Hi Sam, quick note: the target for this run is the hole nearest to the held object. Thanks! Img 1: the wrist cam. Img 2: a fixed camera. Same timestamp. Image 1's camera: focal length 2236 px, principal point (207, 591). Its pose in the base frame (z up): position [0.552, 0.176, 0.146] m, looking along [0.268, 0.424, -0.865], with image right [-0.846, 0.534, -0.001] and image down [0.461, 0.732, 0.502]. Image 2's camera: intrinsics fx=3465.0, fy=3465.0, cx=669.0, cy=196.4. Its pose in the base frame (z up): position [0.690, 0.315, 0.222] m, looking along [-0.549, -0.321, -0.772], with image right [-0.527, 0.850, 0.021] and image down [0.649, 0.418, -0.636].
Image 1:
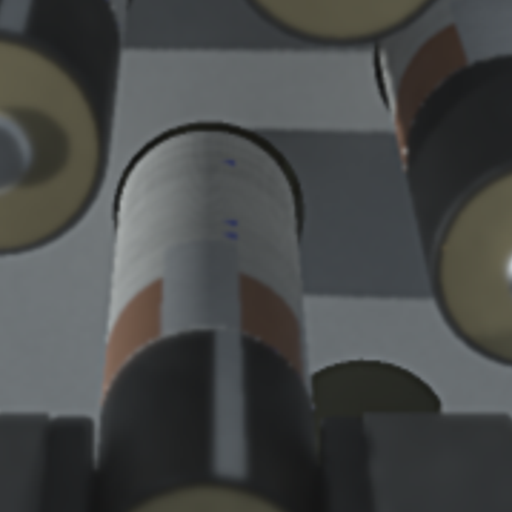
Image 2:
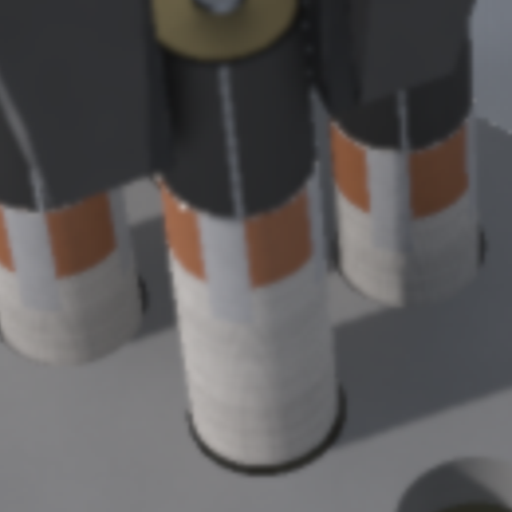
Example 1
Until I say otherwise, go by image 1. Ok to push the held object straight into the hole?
Yes. It's lined up and straight, so guide it straight in.
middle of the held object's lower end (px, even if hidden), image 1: (207, 212)
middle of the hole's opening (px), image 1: (208, 214)
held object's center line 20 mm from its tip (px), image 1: (207, 352)
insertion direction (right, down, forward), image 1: [0.00, -0.50, 0.87]
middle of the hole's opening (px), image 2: (267, 411)
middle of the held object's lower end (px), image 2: (265, 408)
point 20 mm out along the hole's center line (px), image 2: (247, 238)
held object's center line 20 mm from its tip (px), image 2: (246, 238)
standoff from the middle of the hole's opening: 0.2 mm
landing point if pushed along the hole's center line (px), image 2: (265, 410)
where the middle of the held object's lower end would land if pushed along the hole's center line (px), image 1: (207, 211)
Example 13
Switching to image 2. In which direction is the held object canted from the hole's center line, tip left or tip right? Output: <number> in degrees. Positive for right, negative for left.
-0.2
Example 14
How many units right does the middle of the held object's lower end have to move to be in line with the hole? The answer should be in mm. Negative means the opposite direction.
0.1
